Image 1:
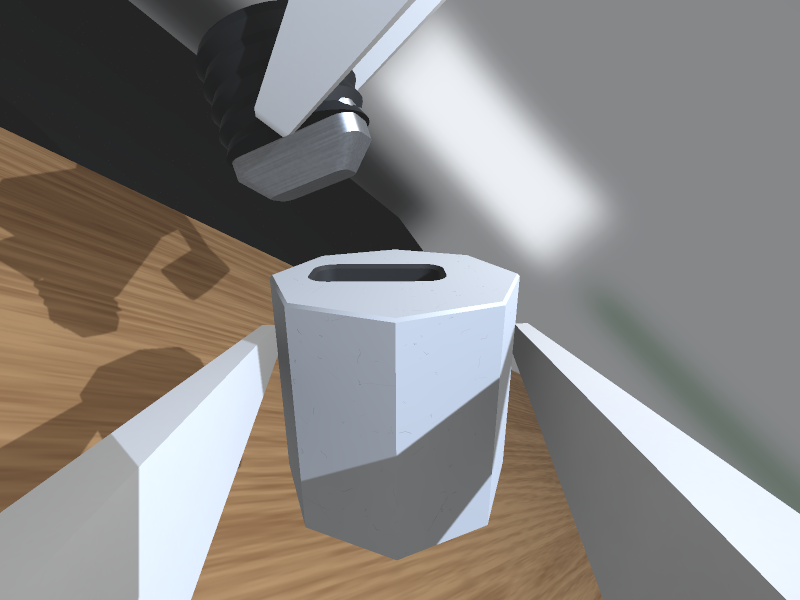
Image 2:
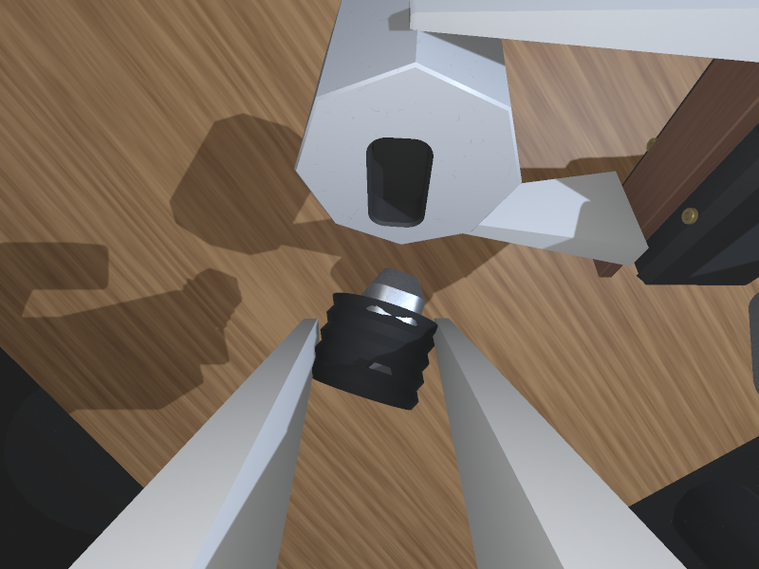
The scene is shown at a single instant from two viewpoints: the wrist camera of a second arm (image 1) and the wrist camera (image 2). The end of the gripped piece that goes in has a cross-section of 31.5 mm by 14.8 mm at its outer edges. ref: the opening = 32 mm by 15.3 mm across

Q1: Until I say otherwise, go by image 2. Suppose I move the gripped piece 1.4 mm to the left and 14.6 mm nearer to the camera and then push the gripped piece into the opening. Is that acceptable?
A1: No. Swing the gripped piece's back end 13 deg to the right and 18 deg nearer to the camera, pivoting on its leading end. Roll it 13 deg anticlockwise, as seen from its back end. Then make that move, and slide it straight in.

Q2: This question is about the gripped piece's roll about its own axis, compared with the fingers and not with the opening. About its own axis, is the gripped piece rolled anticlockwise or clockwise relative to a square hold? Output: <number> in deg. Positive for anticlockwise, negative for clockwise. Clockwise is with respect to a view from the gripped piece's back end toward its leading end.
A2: -9

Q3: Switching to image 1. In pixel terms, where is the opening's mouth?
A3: [378, 272]

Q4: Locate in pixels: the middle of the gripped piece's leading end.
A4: [313, 186]

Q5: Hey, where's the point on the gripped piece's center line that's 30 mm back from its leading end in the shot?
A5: [271, 58]

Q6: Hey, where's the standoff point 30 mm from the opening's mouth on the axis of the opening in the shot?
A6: [375, 145]

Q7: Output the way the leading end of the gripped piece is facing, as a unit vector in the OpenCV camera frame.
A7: [0.30, 0.95, 0.08]

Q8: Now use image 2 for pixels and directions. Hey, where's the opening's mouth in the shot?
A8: [397, 188]

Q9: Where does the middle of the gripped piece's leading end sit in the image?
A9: [395, 279]

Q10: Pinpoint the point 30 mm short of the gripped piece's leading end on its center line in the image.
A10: [363, 382]

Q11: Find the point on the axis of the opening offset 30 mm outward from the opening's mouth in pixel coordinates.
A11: [390, 278]

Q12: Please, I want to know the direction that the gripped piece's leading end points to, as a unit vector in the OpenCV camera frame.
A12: [0.30, -0.93, 0.21]

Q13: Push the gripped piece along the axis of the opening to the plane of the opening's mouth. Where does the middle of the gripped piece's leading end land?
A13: [399, 222]

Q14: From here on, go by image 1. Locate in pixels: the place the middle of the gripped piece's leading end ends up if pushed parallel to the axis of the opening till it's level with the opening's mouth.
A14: [319, 273]
